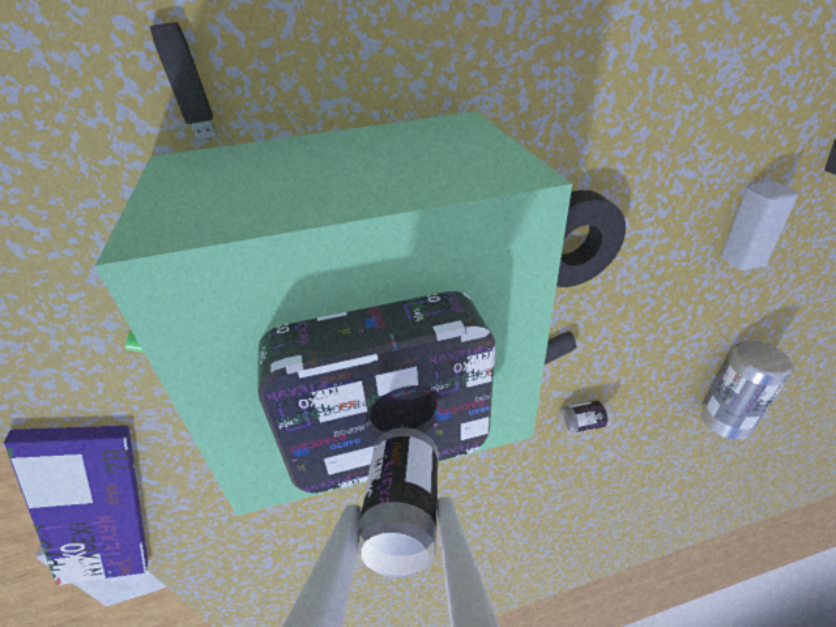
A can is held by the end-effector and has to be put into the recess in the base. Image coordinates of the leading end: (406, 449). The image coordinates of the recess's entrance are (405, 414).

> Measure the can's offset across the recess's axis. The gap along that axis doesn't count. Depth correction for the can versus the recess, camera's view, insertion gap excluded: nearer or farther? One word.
nearer
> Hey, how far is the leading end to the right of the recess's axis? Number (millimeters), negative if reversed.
-3.3
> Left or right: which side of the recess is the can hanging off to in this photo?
left
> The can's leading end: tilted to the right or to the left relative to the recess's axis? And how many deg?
15 degrees right
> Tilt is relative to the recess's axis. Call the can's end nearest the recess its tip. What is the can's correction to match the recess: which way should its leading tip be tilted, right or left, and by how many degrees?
Left, 15 degrees
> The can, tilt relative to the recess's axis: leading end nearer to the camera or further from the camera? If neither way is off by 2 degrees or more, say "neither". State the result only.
further
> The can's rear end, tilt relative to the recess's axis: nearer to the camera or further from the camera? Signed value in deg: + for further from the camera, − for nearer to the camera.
-14
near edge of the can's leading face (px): (401, 428)
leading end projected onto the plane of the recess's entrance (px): (398, 423)
